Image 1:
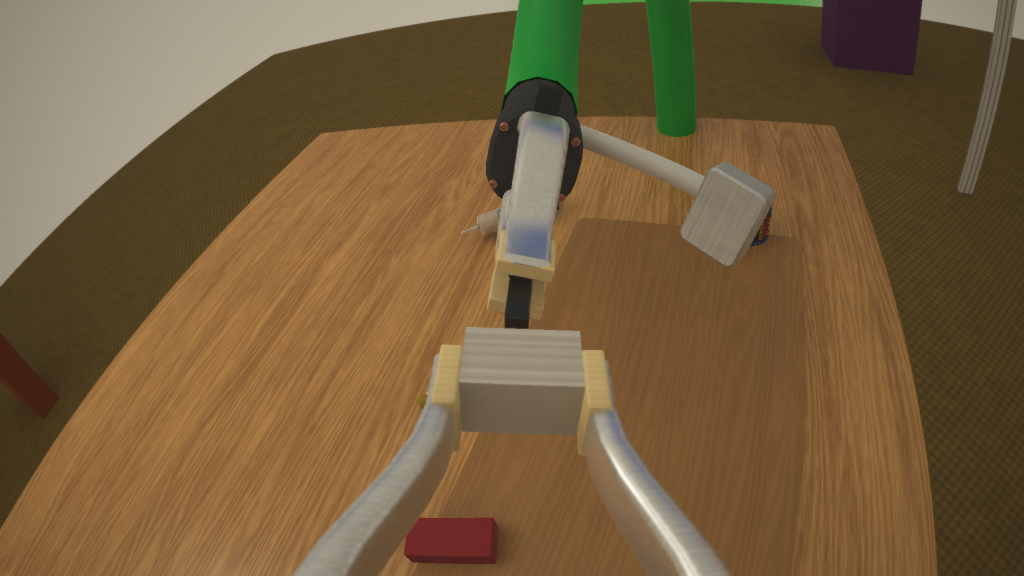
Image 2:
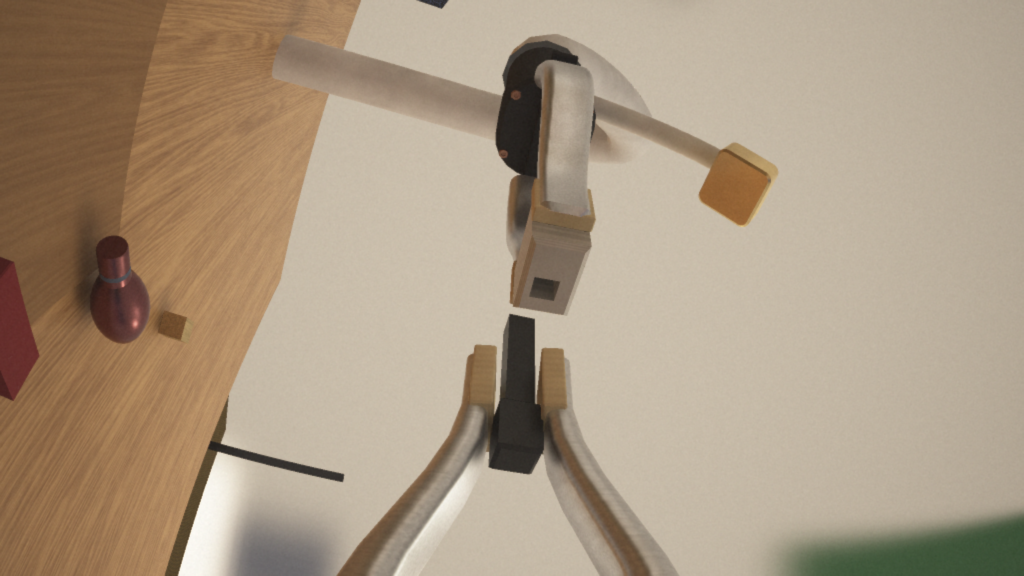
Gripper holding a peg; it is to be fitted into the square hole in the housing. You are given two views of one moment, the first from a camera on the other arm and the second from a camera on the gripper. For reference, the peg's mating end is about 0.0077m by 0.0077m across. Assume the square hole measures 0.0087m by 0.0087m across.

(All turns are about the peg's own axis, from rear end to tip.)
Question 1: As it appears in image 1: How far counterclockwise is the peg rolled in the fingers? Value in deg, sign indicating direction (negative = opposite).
11.6
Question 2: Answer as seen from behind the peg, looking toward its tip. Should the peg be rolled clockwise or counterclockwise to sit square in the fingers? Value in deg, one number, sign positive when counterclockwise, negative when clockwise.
11.6
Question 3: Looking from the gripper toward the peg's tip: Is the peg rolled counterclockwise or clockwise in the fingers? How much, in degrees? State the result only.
11.6° clockwise
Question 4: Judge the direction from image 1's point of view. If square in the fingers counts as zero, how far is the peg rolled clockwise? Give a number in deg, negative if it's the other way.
-11.6
